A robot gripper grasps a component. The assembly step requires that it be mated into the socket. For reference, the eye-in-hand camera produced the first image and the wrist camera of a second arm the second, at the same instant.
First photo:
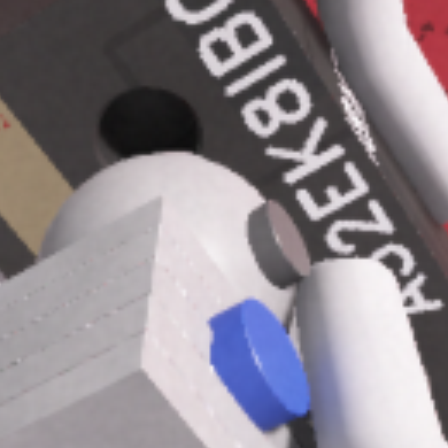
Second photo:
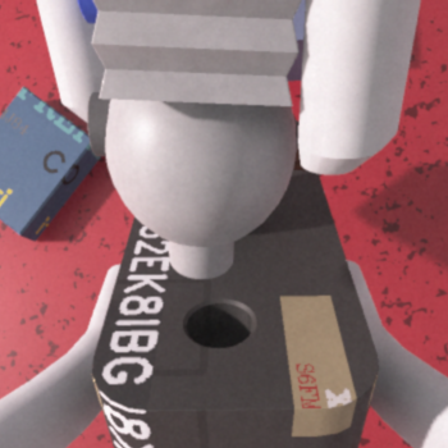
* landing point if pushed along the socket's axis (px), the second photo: (205, 314)

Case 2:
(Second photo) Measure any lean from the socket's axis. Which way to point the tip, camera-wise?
Toward the camera.

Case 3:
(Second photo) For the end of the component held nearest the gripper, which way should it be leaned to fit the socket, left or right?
left
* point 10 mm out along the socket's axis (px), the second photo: (216, 252)
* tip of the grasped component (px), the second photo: (201, 260)

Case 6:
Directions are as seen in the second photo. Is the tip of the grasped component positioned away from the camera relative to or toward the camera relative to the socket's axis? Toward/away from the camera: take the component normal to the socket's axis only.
away

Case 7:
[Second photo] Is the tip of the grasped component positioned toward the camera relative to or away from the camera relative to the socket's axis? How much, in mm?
away, 1.5 mm
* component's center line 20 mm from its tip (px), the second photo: (201, 67)
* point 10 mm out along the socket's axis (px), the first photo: (146, 202)
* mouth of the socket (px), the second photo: (219, 322)
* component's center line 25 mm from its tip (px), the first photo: (152, 400)
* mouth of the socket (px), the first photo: (147, 139)
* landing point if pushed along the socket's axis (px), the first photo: (176, 140)
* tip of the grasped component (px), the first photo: (176, 191)
